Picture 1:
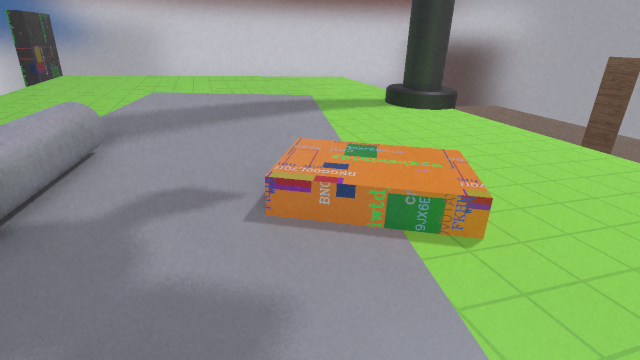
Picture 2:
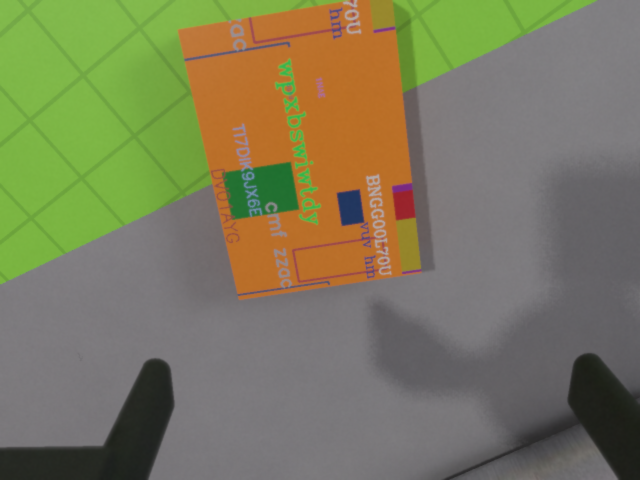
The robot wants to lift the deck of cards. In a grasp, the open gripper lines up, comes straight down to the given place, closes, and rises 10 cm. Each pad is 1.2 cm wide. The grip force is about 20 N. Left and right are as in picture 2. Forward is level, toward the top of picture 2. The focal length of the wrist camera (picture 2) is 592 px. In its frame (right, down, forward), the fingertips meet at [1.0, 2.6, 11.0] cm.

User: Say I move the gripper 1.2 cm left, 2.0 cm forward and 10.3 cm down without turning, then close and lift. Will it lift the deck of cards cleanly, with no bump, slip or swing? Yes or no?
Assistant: Yes

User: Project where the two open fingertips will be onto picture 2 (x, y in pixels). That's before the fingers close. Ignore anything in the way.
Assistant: [199, 157] and [416, 154]

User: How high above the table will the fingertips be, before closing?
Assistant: 1.4 cm
